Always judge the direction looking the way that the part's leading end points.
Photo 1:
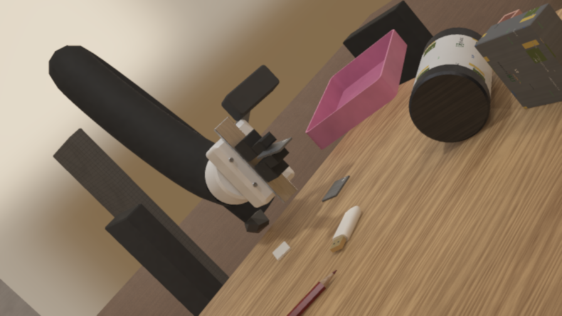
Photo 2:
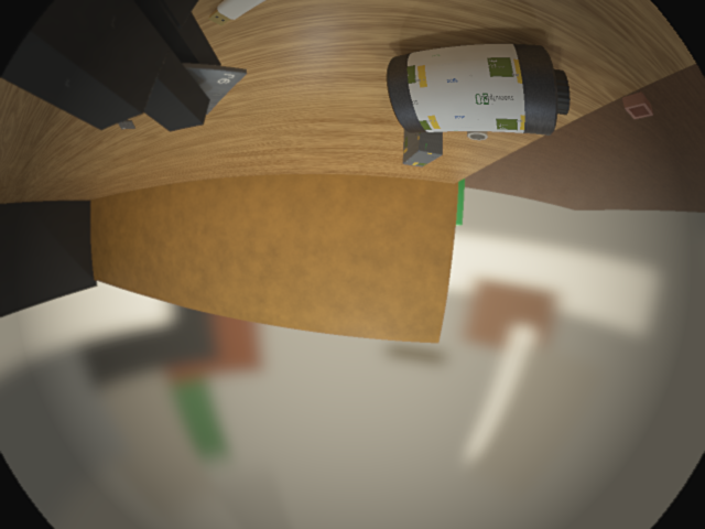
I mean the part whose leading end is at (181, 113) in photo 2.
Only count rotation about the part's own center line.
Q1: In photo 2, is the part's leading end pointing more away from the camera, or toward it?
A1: away

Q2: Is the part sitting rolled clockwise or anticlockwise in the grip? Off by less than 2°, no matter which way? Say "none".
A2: anticlockwise

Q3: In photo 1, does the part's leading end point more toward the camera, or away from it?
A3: toward
